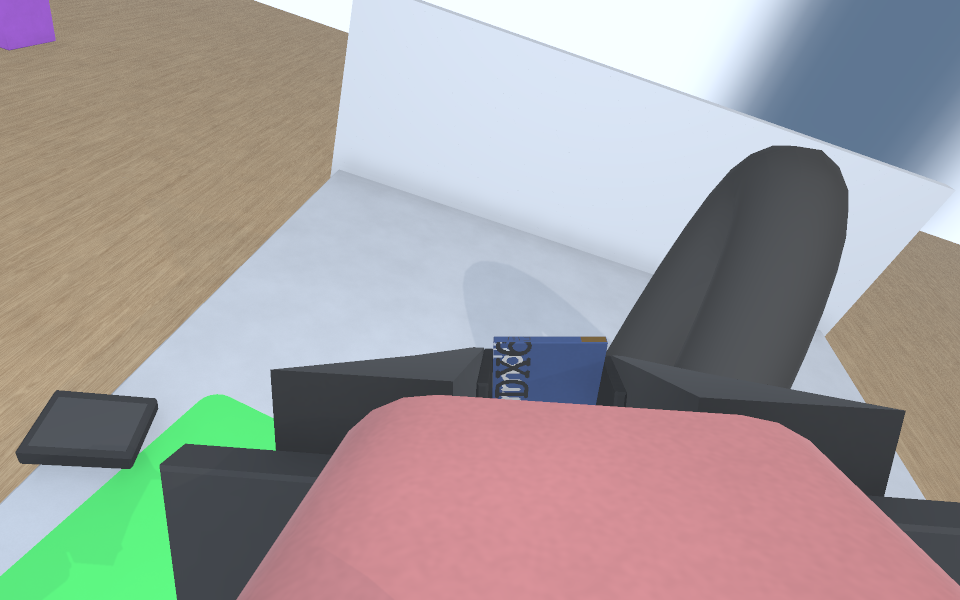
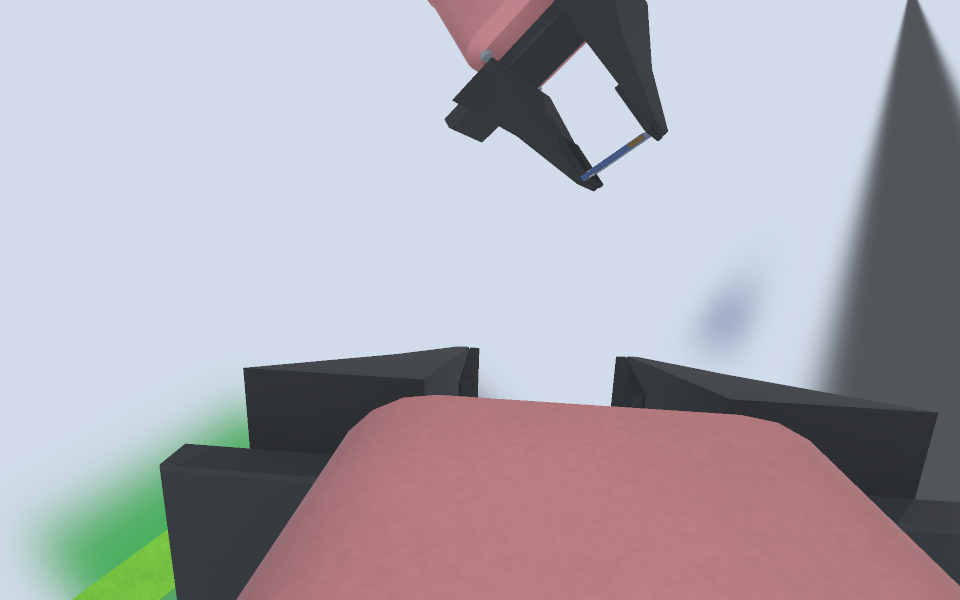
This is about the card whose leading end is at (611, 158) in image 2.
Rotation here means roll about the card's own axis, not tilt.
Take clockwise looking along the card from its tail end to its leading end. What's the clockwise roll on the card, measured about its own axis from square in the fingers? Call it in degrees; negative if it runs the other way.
-5

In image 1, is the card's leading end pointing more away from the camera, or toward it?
away

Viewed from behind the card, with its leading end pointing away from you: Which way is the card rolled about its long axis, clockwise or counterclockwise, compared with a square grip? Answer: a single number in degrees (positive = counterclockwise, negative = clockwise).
5
